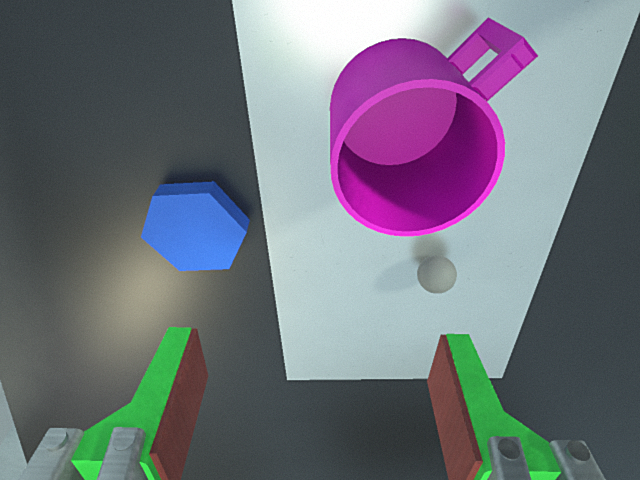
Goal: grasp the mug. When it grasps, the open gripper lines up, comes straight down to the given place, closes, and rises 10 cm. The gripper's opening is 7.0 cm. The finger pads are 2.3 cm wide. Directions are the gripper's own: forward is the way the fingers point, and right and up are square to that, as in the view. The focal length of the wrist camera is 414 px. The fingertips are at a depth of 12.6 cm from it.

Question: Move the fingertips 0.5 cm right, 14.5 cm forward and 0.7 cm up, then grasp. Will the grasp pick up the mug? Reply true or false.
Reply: true
